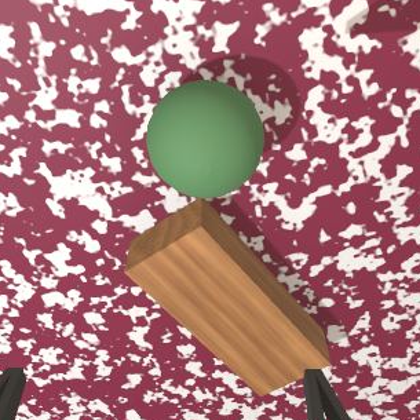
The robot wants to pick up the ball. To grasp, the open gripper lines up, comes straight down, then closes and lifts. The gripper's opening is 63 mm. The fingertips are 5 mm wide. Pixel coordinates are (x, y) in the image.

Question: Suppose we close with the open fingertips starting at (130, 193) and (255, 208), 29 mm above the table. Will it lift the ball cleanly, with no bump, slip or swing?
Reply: No
